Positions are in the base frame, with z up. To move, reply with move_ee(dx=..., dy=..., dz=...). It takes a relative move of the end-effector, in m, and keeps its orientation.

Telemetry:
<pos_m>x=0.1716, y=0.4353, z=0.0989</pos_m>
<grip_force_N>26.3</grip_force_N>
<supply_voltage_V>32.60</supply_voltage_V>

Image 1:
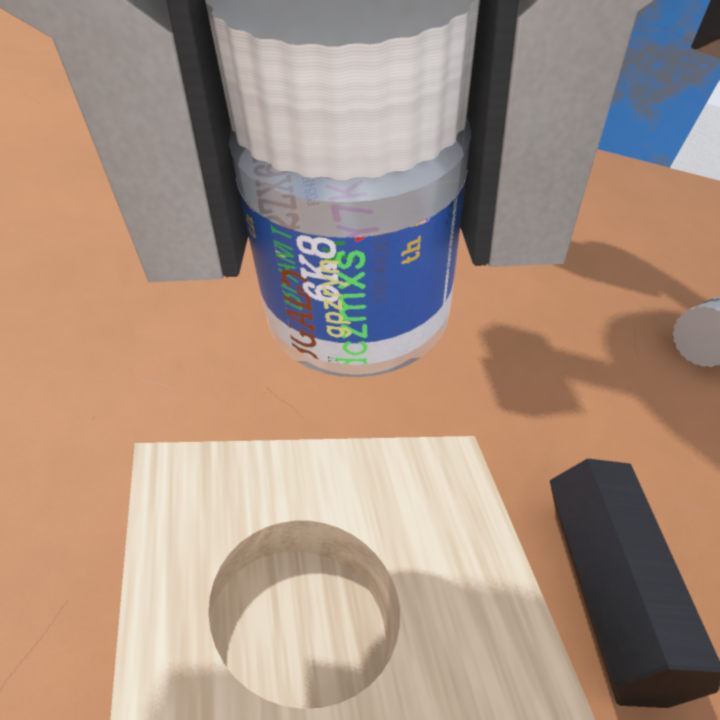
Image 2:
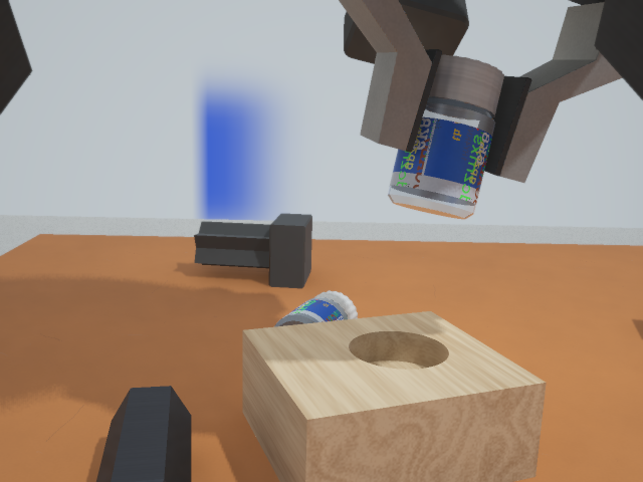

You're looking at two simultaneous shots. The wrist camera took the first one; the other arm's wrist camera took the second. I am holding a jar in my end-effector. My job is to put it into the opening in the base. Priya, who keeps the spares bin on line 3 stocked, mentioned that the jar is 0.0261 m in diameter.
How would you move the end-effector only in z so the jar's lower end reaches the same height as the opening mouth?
move_ee(dx=0.0000, dy=0.0000, dz=-0.0512)
